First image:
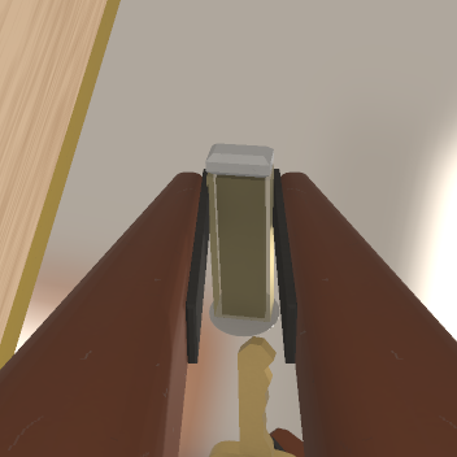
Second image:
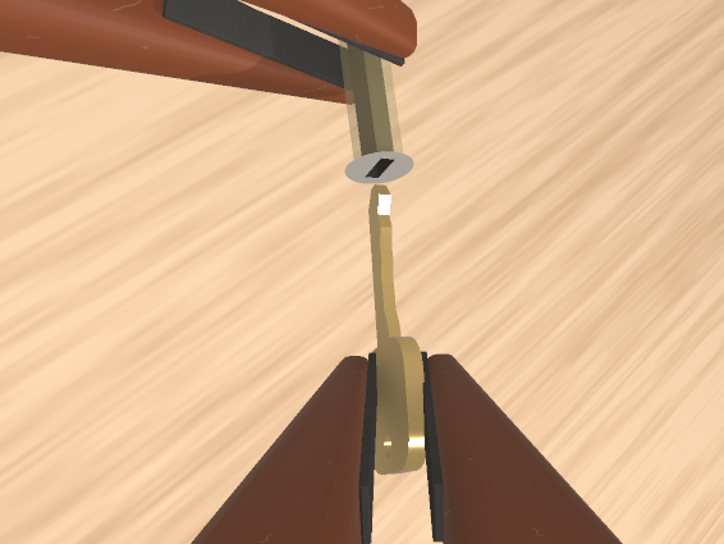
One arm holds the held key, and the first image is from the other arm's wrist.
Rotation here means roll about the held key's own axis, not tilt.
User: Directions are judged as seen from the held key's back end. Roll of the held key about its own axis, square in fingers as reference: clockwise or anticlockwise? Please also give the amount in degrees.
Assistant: 19° clockwise

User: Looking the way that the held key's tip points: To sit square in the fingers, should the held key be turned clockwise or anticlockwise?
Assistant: Anticlockwise
